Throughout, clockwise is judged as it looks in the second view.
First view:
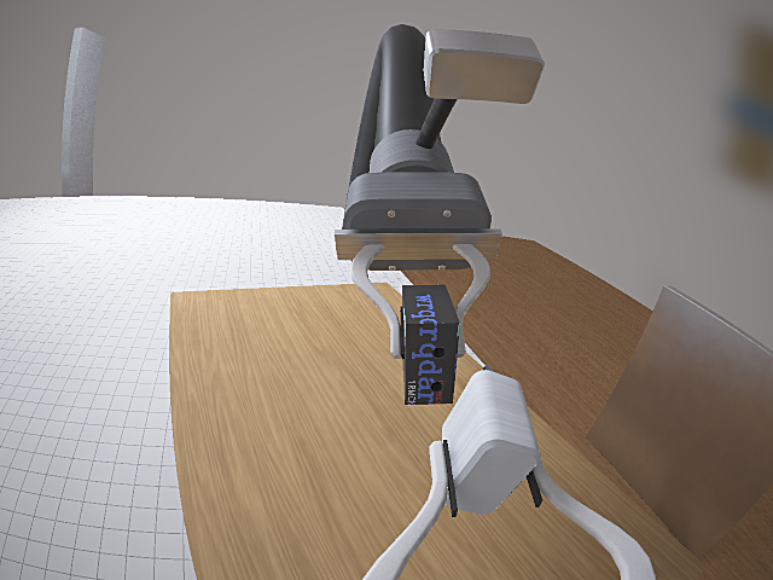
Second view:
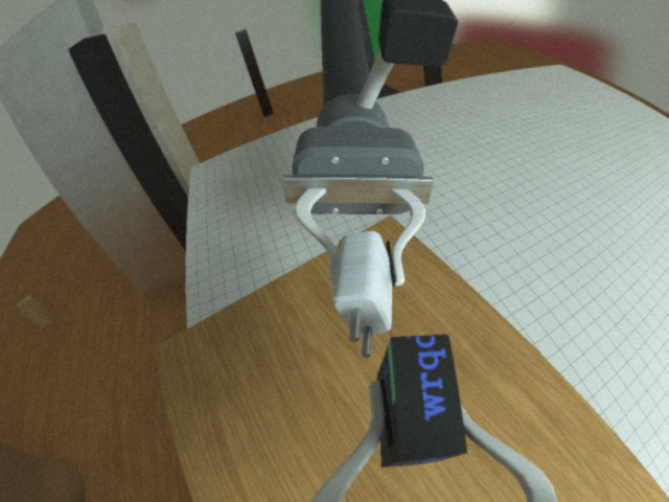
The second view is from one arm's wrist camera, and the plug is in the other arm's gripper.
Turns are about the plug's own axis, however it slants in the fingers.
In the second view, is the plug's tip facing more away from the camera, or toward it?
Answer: Toward
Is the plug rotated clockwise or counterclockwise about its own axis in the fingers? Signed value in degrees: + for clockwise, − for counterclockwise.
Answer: -21
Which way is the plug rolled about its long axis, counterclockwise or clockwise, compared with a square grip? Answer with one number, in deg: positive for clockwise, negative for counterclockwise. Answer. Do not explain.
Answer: -21
